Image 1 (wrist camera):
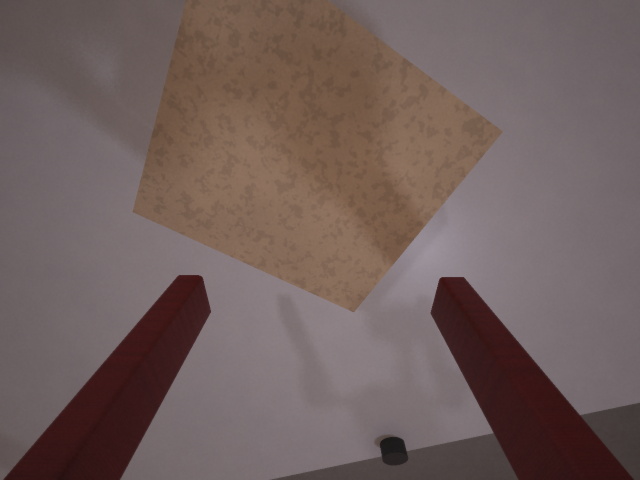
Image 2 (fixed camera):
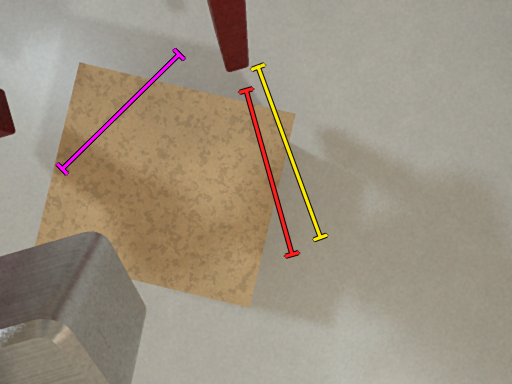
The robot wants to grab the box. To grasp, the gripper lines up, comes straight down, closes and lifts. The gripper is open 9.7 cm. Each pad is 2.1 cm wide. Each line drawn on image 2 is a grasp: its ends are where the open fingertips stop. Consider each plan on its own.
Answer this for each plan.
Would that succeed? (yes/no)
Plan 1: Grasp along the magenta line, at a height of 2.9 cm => no
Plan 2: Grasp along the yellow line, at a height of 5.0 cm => no
